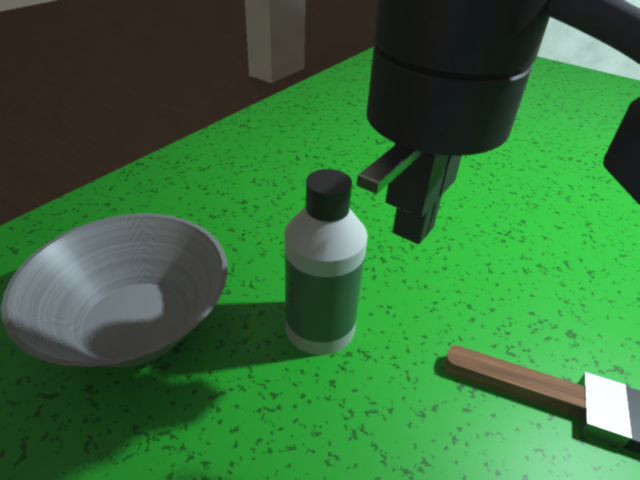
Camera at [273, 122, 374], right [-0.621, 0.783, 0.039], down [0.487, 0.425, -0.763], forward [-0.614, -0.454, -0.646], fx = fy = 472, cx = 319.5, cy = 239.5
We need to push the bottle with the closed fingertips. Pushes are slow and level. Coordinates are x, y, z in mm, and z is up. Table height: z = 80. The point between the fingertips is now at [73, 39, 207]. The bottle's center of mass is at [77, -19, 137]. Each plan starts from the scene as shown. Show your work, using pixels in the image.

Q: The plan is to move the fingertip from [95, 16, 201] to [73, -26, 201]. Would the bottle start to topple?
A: Center of mass: [323, 274]
Path: [356, 238] to [322, 194]
The push is 121 mm up, and the edge of the base is 27 mm past the center of mass.
Tipping takes table friction over about 0.2, and most tables have more.
Answer: Yes.

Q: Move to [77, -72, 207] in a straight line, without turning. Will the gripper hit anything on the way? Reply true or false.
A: Path of the gripper's tip: [413, 230] to [265, 164]
Height above the table: 127 mm to 127 mm
After 36 mm, a finger hits the bottle at [348, 188].
Answer: true

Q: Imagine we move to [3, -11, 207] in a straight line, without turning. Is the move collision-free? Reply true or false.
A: Path of the gripper's tip: [413, 230] to [400, 153]
Height above the table: 127 mm to 127 mm
Nothing is in the way.
Answer: true

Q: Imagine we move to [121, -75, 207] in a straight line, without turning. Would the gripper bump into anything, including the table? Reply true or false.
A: Path of the gripper's tip: [413, 230] to [211, 190]
Height above the table: 127 mm to 127 mm
After 39 mm, a finger hits the bottle at [343, 203].
Answer: true
